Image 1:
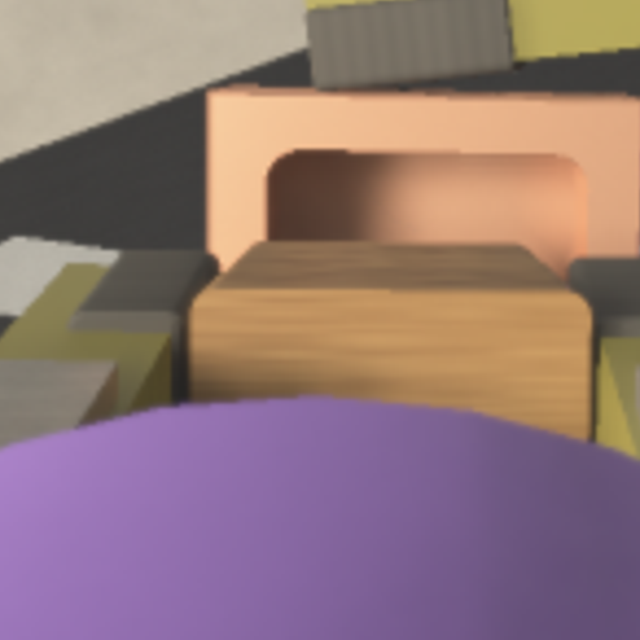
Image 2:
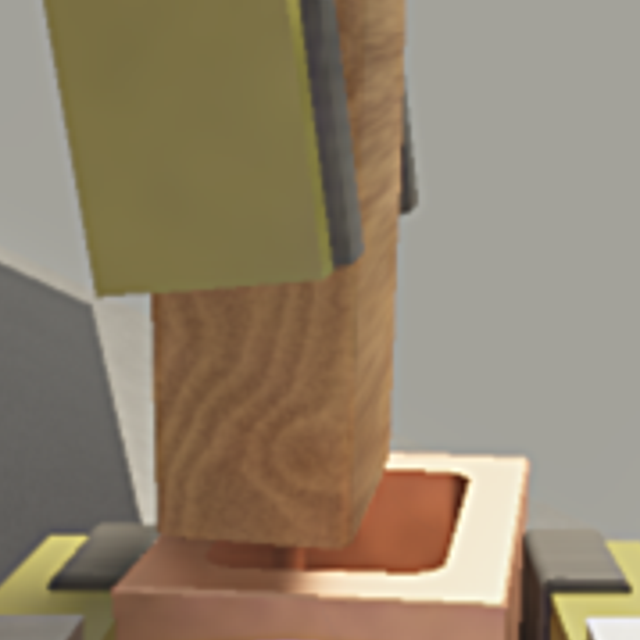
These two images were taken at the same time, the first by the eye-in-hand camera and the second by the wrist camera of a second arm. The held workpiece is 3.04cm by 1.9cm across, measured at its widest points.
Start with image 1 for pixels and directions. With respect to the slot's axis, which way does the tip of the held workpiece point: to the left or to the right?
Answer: left
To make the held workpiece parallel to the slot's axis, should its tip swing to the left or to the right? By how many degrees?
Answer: right, 2.0 deg
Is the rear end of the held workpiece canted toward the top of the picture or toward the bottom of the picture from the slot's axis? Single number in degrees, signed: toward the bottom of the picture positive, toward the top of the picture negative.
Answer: -2.2
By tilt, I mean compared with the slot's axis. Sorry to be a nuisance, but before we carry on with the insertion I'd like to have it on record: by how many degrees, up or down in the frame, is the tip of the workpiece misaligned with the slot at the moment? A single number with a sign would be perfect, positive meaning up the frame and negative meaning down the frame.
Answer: -2.2°
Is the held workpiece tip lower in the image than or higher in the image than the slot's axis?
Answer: lower
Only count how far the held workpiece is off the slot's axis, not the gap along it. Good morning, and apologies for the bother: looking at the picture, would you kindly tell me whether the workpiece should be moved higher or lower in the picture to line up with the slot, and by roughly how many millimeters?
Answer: Higher, by 7.7 mm
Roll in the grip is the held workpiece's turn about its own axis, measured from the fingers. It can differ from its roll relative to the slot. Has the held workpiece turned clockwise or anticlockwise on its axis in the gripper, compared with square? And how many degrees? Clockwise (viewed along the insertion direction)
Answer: 0.0 deg
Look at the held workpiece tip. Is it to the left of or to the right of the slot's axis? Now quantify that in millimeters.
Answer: left, 4.1 mm
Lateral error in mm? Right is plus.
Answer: -4.1 mm
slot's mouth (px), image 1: [426, 258]
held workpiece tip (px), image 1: [389, 331]
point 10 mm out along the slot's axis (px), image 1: [426, 270]
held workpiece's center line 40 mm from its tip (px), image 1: [391, 389]
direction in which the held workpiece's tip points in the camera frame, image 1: [-0.11, -0.06, 0.99]
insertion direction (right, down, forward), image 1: [-0.08, -0.10, 0.99]
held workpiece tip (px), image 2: [282, 490]
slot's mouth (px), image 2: [350, 513]
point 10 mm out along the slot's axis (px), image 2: [349, 419]
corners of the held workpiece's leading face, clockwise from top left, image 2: [228, 440], [392, 453], [349, 550], [150, 534]
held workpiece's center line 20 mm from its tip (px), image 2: [284, 303]
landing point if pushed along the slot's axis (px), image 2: [282, 499]
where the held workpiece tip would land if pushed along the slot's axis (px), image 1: [389, 330]
